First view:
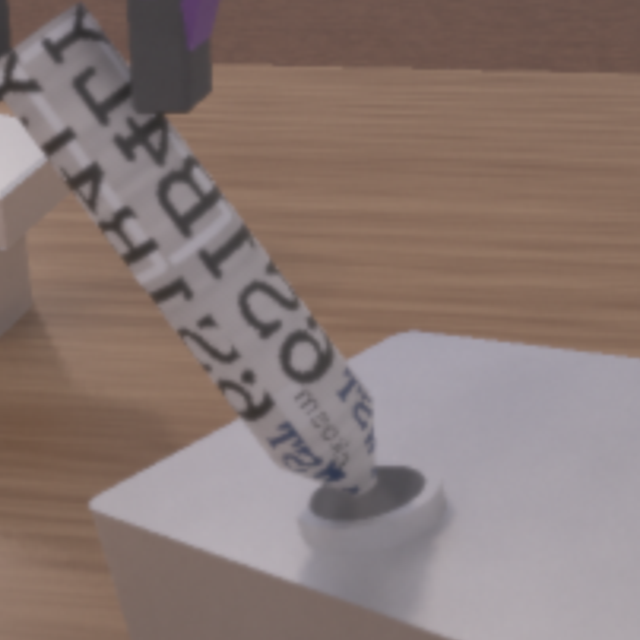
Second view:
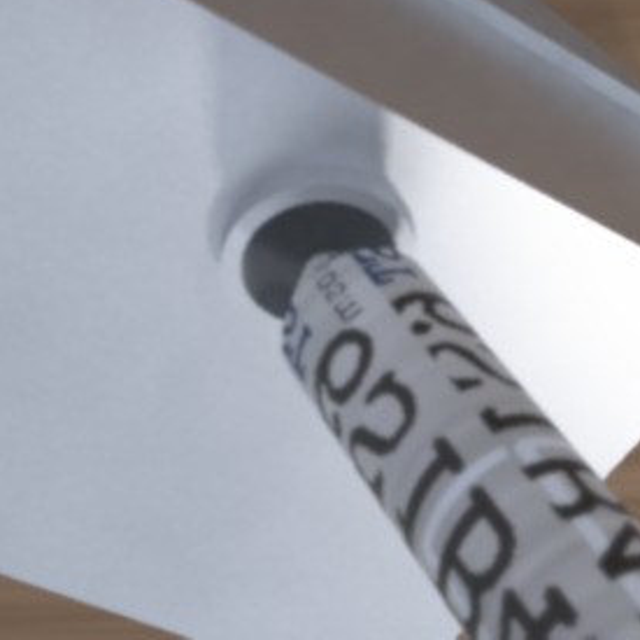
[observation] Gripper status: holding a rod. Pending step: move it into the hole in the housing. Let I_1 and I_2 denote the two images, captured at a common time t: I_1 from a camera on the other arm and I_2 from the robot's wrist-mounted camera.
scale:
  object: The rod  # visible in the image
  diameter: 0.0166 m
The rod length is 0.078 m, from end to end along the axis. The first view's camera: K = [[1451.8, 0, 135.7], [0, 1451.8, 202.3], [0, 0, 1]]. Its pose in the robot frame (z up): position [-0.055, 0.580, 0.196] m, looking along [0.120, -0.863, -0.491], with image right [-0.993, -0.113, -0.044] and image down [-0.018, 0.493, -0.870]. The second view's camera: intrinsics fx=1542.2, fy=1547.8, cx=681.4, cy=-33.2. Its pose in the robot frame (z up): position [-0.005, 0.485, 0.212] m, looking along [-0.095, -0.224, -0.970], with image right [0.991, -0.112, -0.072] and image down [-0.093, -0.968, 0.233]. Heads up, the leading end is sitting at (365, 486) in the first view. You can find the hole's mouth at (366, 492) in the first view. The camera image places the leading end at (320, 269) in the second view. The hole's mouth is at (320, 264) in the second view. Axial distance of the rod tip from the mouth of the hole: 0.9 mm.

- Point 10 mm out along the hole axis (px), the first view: (349, 427)
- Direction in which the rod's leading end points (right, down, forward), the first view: [0.59, 0.80, 0.08]
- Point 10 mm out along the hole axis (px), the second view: (322, 324)
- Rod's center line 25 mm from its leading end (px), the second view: (421, 403)
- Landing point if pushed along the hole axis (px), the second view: (320, 264)
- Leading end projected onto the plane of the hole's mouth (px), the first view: (366, 492)

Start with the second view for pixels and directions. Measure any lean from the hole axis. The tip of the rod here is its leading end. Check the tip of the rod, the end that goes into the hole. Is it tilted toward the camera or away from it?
Away from it

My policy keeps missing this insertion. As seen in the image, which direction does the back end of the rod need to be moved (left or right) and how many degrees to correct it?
Left, 21 degrees

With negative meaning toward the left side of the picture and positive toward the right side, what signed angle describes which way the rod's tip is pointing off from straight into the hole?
-21°
